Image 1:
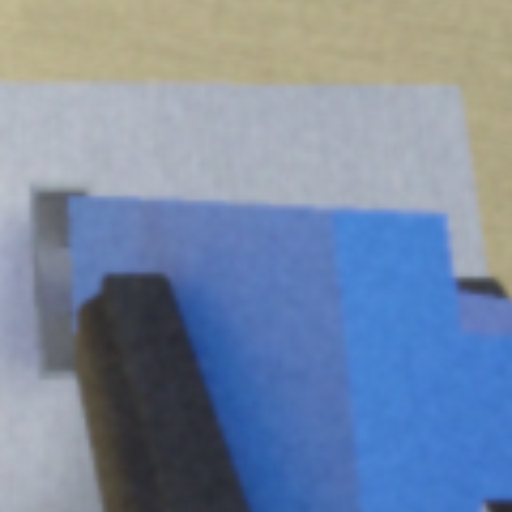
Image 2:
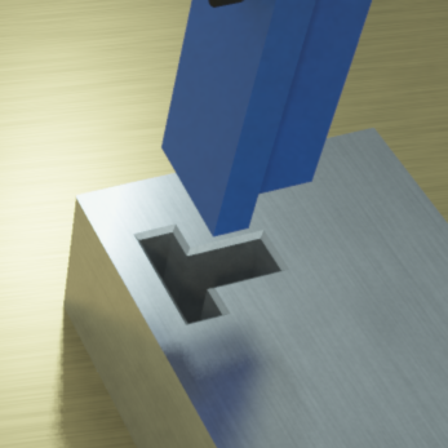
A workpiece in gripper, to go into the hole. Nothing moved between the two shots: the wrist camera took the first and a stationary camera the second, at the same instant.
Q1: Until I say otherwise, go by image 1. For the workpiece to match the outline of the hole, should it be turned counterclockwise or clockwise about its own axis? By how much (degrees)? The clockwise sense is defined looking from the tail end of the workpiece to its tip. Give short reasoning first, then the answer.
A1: Across its tip, its midline runs from [162, 197] to [175, 399]
Matched to the hole, that would run from [162, 197] to [175, 399]
So it's rolled about 0°
=> 0°
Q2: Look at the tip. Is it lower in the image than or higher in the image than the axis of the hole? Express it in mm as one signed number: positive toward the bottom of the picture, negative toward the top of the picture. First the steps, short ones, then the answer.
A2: Tip at [168, 296], hole at [126, 279]
Gap along the axis ≈ 23.8 mm
Pushed straight in, it lands at [127, 294]
Its miss has a component of 15.1 px toward the bottom of the picture
Scale that way ≈ 8.14 px/mm
Offset = 15.1 / 8.14 = 1.9 mm
=> 1.9
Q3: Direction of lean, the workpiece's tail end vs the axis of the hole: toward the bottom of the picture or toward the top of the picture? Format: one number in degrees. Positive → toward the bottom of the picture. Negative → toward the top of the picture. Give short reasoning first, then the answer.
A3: Tip at [168, 296]
50 mm back along its center line: [301, 338]
If it were straight, that would be at [300, 302]
The difference has a component of 35.9 px toward the bottom of the picture
At about 12.55 px/mm, that's 35.9 / 12.55 = 2.9 mm
Its tail end leans asin(2.9 / 50) = 3° that way, so its tip points toward the top of the picture
=> 3
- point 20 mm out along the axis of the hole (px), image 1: [160, 279]
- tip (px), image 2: [244, 177]
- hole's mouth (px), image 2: [218, 263]
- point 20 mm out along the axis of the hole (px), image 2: [236, 186]
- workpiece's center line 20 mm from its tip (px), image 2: [267, 93]
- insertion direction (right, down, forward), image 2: [-0.01, 0.63, 0.78]
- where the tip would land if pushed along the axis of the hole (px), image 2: [222, 270]
